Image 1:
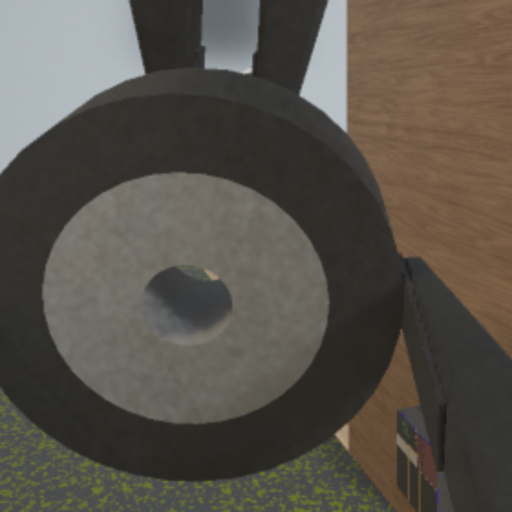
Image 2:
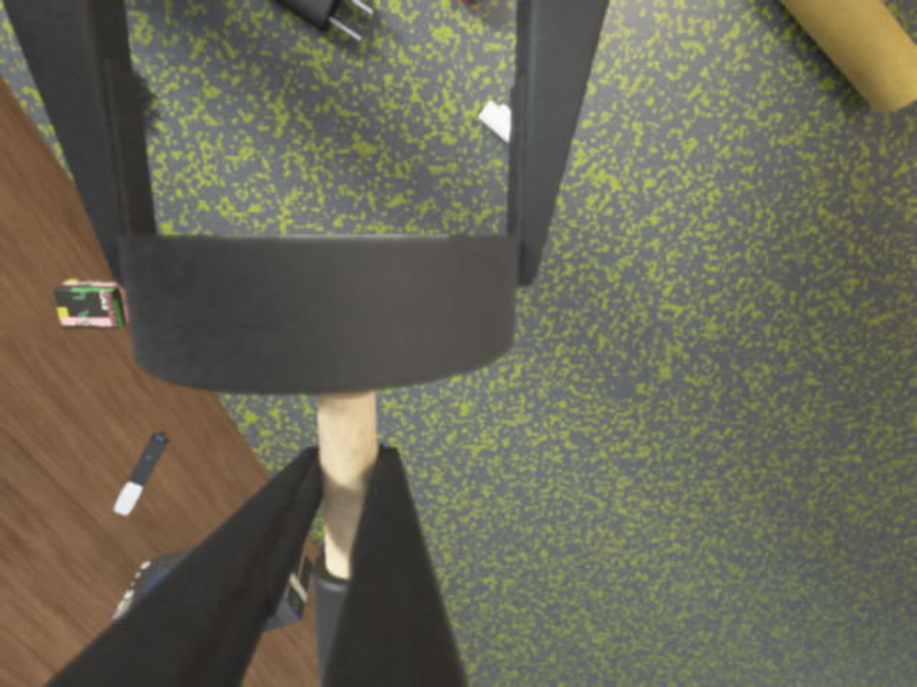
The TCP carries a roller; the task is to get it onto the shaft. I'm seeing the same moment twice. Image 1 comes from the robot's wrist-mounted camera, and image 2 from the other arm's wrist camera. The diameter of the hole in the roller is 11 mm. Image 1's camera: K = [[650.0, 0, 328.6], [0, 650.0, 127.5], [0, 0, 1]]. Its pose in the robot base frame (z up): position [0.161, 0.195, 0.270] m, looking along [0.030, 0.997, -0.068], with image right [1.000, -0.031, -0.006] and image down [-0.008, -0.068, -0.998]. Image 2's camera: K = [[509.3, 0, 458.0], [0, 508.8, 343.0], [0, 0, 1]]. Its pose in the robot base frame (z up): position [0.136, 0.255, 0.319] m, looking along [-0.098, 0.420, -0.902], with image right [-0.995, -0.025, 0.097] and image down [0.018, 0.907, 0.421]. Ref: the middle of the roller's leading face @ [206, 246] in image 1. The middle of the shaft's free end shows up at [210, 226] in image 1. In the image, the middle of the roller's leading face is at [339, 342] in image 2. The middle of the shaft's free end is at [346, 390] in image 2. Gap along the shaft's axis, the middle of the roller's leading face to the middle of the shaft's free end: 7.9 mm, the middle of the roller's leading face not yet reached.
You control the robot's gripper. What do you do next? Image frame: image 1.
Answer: It's lined up and straight, so push it straight on.

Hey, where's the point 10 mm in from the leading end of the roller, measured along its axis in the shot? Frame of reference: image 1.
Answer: [195, 281]

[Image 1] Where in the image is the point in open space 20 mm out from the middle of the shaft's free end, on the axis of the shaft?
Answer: [188, 293]

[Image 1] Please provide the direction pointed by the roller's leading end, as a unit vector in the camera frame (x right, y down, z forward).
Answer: [-0.03, -0.28, 0.96]

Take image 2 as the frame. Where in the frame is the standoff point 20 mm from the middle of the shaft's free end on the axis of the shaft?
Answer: [340, 261]

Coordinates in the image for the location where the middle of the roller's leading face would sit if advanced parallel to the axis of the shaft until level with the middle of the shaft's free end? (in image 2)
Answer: [341, 391]

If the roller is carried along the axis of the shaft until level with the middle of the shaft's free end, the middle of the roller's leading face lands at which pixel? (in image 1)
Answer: [214, 223]
